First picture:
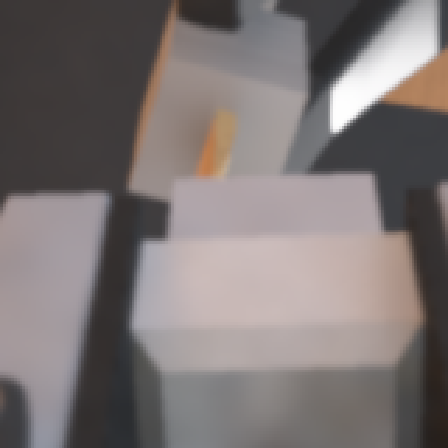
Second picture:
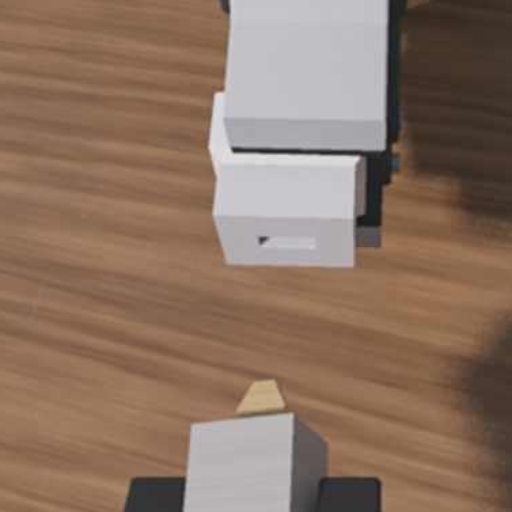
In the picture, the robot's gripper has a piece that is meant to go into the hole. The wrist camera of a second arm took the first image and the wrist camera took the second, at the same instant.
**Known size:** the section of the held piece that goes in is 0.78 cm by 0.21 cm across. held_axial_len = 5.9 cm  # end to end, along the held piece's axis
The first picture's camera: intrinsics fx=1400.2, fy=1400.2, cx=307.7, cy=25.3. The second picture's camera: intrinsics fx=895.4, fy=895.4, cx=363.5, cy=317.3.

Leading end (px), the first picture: (213, 186)
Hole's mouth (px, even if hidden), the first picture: (276, 290)
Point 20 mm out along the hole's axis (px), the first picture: (273, 171)
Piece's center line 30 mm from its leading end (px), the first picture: (223, 52)
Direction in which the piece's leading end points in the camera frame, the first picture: [0.02, 0.41, -0.91]
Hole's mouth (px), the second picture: (286, 242)
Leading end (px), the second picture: (265, 382)
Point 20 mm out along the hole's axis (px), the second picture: (278, 357)
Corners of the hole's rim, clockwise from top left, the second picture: (258, 236), (314, 238), (314, 247), (260, 246)
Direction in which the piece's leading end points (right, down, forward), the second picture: [0.00, -0.90, 0.43]
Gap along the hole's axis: 21.8 mm
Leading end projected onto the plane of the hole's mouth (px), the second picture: (274, 259)
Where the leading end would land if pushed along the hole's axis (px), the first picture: (206, 318)

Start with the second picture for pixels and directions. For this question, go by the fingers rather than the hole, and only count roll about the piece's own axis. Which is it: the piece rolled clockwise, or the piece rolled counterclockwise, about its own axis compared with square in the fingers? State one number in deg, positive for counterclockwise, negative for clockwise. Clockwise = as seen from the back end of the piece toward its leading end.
17.9

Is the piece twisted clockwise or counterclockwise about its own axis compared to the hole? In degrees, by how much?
Counterclockwise, 18.0°

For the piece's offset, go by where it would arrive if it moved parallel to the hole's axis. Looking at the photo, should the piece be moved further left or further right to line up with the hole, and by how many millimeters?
Further right, 1.8 mm

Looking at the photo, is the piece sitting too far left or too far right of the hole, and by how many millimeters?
Too far left, 1.8 mm

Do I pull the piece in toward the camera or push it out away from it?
Pull it in toward the camera, 6.1 mm.

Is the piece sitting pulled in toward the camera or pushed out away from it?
Pushed out away from the camera, 6.1 mm.

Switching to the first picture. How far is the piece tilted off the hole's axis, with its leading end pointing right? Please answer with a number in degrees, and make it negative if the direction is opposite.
-0.7

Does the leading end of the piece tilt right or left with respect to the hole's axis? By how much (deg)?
Left, 0.7°
